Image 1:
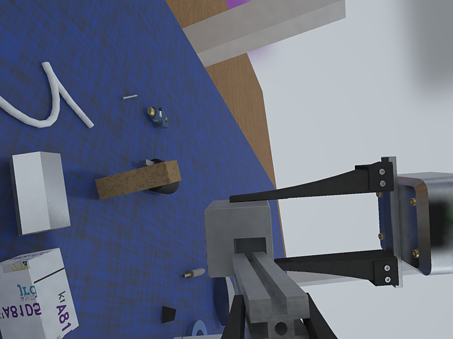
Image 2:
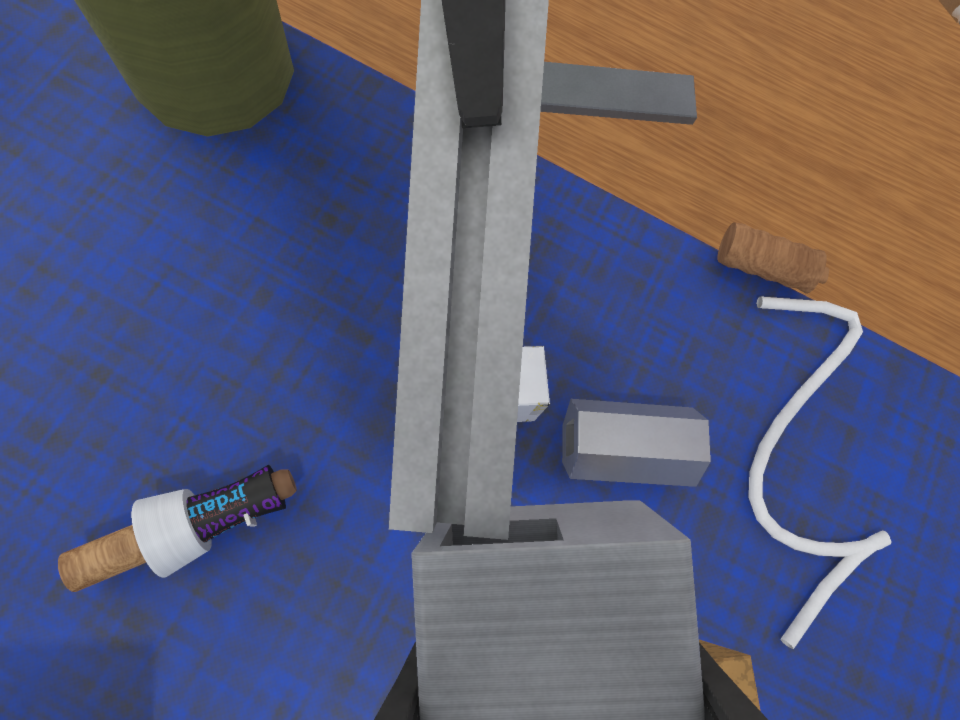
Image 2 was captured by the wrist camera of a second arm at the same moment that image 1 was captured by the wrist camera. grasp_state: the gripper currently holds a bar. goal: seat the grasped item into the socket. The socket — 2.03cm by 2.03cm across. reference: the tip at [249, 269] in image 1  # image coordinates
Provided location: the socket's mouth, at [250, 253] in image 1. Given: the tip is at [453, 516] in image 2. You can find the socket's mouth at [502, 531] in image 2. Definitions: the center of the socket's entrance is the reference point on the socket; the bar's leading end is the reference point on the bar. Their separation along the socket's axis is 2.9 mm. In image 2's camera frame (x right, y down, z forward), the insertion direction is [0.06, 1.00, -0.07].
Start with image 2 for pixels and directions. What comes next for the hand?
Tilt the bar's back end 7.3° left and 8.5° away from the camera, pivoting on its tip. Move the bar 8.6 mm right and 2.0 mm toward the camera. Then slide it straight in.
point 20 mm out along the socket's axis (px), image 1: [250, 264]
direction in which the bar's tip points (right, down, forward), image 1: [-0.04, 0.10, 0.99]
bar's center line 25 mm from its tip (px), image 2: [463, 379]
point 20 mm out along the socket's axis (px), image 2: [495, 418]
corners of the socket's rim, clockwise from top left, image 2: [451, 523], [556, 518], [563, 540], [439, 546]
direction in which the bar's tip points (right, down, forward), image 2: [-0.07, 0.99, 0.07]
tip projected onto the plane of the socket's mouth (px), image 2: [454, 532]
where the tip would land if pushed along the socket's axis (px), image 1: [249, 267]
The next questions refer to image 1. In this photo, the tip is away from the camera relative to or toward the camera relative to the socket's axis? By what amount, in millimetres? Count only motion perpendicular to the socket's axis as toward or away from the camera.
8.8 mm away
